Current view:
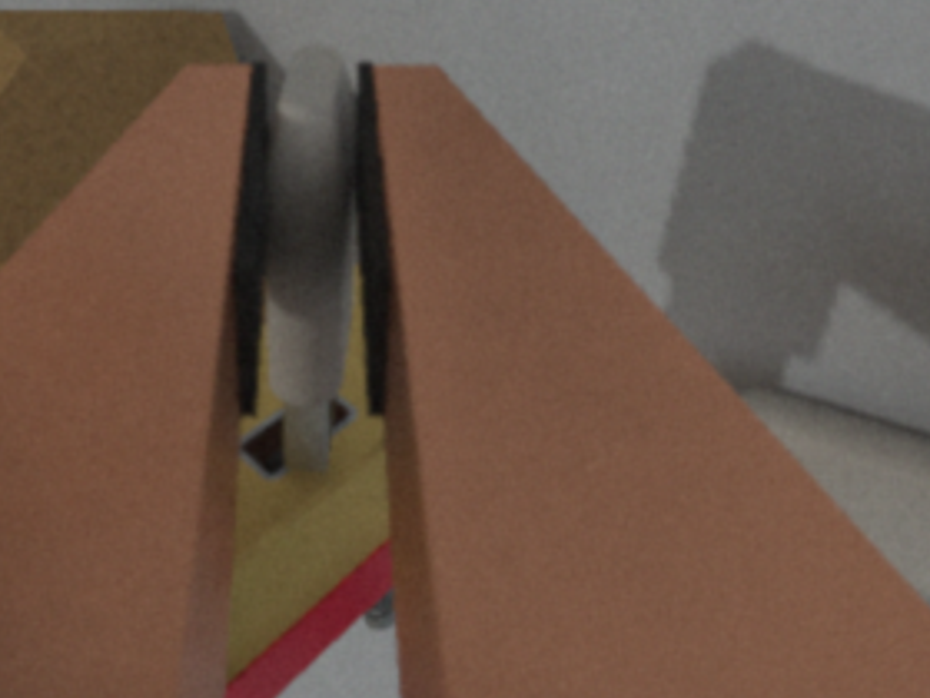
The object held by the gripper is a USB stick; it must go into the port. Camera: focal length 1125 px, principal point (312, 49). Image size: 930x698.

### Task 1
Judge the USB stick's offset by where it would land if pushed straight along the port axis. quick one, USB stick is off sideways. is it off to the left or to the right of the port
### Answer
to the right

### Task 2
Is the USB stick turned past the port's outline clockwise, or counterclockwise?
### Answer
counterclockwise

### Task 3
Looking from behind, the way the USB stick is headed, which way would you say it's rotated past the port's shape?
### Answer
Counterclockwise.

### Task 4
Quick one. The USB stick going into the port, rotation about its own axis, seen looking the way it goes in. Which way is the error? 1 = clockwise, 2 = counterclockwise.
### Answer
2

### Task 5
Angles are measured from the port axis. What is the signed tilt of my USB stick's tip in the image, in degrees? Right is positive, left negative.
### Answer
4°

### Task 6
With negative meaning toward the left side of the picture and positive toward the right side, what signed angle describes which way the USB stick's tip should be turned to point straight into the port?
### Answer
-4°

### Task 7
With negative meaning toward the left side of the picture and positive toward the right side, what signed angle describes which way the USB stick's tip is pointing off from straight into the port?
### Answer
+4°

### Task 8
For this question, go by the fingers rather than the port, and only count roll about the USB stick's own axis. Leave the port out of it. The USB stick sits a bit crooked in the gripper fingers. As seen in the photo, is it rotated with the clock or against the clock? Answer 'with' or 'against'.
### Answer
with
